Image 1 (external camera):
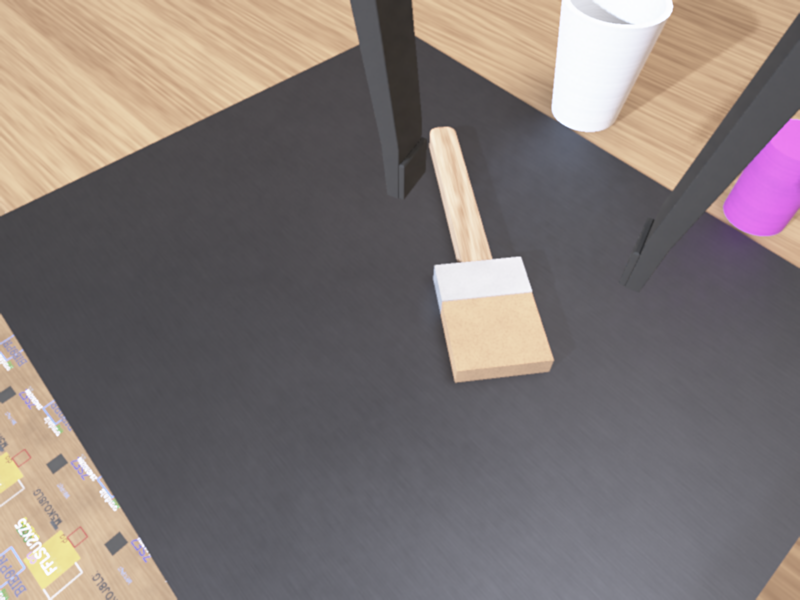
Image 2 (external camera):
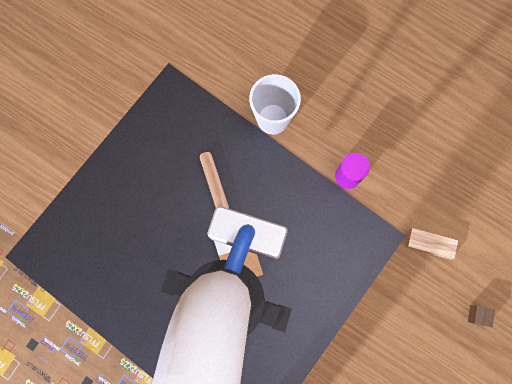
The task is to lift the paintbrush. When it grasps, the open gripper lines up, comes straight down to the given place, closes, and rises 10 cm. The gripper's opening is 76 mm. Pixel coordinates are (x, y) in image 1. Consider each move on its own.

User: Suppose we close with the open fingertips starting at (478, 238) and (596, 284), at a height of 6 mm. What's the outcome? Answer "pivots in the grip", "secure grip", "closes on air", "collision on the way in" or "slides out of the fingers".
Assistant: collision on the way in

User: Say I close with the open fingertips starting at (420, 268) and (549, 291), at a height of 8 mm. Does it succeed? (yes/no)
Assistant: yes

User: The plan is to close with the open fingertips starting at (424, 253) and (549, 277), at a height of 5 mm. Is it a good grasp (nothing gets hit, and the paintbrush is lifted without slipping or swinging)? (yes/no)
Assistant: yes

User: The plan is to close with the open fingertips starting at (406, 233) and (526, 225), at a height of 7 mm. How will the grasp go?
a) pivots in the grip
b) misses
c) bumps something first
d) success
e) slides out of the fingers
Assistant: d

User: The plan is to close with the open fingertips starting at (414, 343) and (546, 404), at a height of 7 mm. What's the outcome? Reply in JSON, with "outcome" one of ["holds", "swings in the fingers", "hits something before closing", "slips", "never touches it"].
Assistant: {"outcome": "slips"}

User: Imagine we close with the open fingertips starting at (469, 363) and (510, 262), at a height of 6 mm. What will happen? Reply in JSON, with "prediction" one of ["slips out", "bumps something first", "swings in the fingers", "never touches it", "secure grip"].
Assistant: {"prediction": "bumps something first"}

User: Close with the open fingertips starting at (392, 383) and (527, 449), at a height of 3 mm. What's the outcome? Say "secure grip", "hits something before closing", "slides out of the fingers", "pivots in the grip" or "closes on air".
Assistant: closes on air

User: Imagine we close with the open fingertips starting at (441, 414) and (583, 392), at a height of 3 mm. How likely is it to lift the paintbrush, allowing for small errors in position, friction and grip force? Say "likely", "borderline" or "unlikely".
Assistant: unlikely

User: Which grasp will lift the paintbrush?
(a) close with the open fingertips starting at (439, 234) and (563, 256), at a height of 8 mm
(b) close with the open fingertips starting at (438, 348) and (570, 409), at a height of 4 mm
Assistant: (a)
